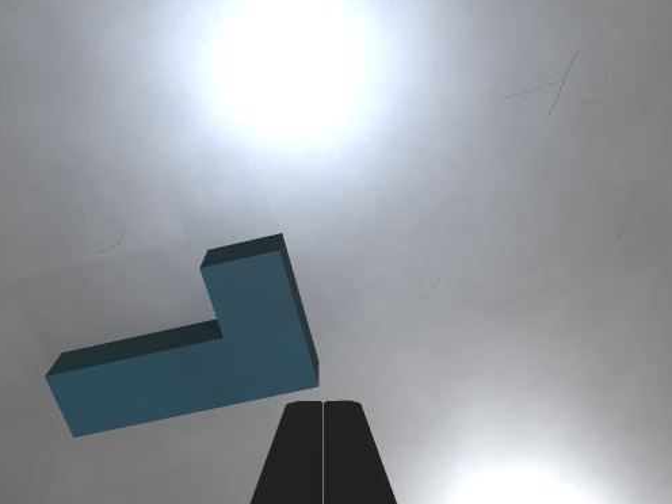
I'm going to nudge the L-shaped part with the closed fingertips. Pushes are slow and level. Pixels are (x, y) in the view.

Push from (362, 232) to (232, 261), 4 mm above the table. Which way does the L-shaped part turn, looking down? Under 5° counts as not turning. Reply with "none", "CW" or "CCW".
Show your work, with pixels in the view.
In the view, it goes mostly left.
The center of mass is at (201, 351). Projected to the push's height, it's at (203, 346).
The push's line passes above the center of mass.
Pushing left, above the center of mass, turns it counterclockwise.
Answer: CCW
